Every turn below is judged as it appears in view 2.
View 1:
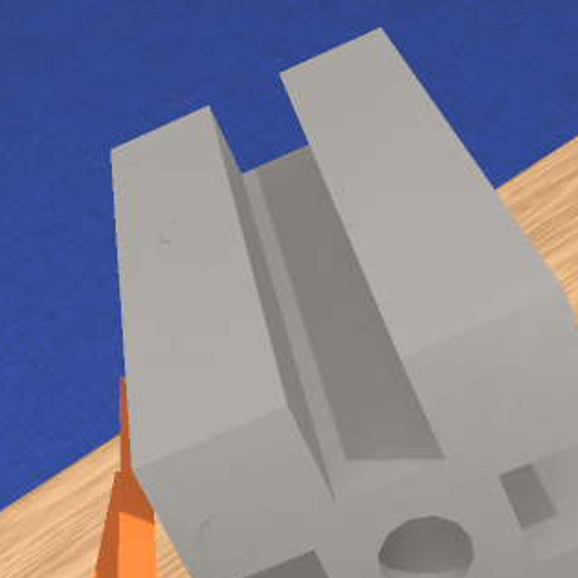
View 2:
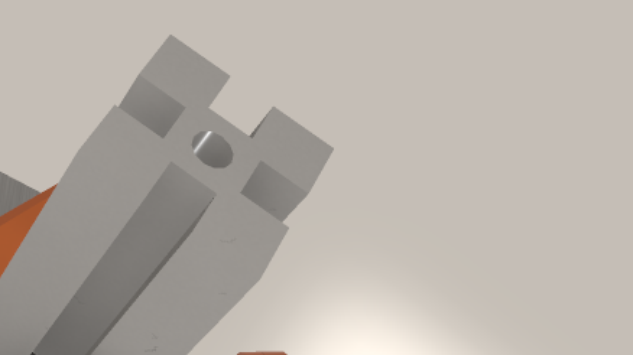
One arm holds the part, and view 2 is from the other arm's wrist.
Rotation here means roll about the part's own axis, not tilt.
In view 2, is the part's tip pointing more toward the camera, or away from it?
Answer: Toward
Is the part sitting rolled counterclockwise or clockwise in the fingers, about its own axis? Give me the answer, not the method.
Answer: Clockwise
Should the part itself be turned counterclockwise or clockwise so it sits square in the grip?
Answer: Counterclockwise
